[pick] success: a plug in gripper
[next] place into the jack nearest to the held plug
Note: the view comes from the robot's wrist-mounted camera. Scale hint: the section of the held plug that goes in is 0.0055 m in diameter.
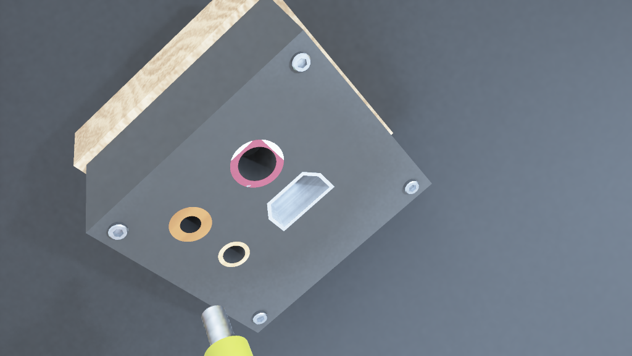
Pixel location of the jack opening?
(190, 224)

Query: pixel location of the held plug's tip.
(212, 311)

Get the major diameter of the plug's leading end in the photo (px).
18 px

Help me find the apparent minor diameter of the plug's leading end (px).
10 px

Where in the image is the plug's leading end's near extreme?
(211, 306)

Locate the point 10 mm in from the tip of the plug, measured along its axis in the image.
(225, 347)

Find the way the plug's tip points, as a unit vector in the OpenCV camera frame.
[-0.41, -0.59, 0.70]

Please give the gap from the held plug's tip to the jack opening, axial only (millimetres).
33.3 mm

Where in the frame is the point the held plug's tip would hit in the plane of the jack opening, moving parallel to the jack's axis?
(190, 224)

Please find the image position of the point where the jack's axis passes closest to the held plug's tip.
(212, 311)

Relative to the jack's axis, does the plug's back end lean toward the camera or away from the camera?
Away

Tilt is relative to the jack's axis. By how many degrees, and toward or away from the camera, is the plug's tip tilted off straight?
7 degrees, toward the camera.

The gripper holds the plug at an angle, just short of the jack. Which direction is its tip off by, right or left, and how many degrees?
Left, 4 degrees

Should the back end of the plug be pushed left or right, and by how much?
Left, 4°

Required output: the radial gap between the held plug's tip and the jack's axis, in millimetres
0.0 mm

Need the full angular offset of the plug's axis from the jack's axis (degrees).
8°
